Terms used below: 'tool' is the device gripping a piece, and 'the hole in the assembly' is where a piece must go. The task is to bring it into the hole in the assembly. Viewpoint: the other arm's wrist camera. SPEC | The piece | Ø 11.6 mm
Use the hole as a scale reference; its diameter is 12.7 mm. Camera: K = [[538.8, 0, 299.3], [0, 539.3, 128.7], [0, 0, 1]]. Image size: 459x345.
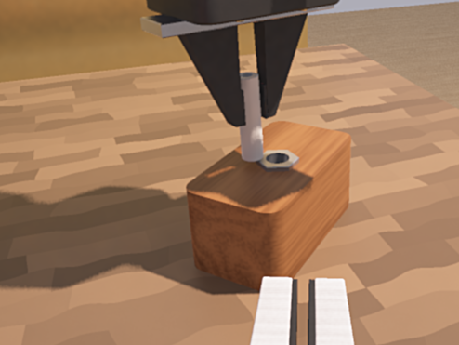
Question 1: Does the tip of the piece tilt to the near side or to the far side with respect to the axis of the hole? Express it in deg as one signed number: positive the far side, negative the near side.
0
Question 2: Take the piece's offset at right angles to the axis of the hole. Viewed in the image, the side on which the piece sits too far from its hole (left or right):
Left
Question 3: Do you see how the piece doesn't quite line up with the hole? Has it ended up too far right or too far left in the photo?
It's ended up too far left.
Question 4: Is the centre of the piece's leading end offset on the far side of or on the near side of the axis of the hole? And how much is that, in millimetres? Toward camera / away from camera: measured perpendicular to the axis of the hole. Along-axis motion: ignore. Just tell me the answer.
far side, 2.1 mm
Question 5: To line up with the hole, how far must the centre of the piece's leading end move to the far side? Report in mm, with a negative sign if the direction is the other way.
-2.1
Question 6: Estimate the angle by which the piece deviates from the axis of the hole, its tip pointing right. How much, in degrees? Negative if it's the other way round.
+1
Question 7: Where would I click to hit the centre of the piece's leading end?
(252, 156)
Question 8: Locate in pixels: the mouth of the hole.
(277, 157)
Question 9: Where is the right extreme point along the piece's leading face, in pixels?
(263, 155)
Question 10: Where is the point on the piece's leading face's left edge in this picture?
(241, 156)
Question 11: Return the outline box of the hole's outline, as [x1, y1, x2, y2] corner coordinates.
[265, 152, 289, 163]
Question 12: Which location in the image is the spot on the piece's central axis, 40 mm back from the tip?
(247, 85)
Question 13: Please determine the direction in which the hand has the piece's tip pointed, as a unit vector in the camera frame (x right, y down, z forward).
[0.03, 0.91, 0.42]
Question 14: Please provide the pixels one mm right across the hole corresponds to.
1.9
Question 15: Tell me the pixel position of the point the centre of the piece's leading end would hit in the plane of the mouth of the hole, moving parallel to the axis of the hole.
(252, 157)
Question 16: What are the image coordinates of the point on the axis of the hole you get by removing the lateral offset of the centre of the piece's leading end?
(277, 156)
